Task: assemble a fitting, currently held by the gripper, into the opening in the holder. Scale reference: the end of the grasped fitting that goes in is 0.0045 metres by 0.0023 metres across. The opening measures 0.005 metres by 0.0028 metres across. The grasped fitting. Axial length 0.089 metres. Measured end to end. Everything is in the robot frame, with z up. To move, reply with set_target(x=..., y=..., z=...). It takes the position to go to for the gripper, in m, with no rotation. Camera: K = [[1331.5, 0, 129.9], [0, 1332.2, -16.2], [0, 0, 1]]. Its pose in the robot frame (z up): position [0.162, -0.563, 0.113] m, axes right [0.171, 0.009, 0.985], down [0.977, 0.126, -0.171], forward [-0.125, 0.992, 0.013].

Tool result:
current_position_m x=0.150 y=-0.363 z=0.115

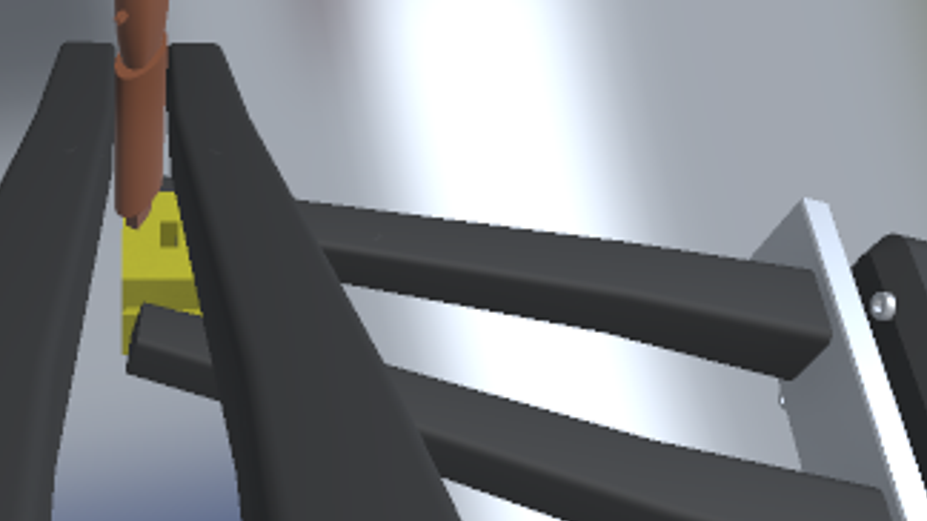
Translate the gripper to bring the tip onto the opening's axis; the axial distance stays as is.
set_target(x=0.152, y=-0.364, z=0.120)
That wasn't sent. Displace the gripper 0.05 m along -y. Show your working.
Now at x=0.150 y=-0.363 z=0.115
Move by x=0.000 y=-0.050 z=0.000
x: 0.150 + 0.000 = 0.150
y: -0.363 - 0.050 = -0.413
z: 0.115 + 0.000 = 0.115
So: set_target(x=0.150, y=-0.413, z=0.115)
